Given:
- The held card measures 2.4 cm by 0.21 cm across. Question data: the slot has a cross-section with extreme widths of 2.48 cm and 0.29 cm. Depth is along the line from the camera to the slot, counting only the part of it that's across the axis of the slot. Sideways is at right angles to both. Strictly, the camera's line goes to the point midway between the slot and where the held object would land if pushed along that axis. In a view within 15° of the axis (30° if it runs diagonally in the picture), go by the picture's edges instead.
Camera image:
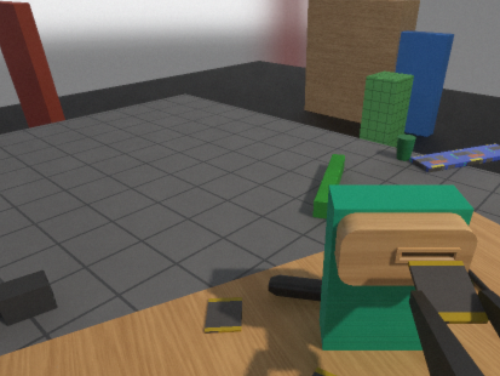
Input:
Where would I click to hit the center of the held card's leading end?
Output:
x=434, y=262

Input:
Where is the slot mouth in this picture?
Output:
x=428, y=256

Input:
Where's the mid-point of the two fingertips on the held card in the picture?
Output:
x=448, y=294

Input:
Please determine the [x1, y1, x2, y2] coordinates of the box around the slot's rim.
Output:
[401, 253, 455, 258]

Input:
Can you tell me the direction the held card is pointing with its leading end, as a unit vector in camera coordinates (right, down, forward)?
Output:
[0.01, -0.69, 0.72]

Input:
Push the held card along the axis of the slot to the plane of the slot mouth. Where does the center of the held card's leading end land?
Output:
x=429, y=252

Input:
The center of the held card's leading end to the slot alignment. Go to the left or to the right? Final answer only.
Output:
Left

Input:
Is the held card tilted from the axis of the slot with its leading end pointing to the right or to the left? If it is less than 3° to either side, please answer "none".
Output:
Right

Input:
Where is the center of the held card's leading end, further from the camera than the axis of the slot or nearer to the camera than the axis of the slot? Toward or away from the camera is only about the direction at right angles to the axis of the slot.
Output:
Nearer

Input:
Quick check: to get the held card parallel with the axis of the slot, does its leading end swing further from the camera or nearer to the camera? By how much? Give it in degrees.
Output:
9° further
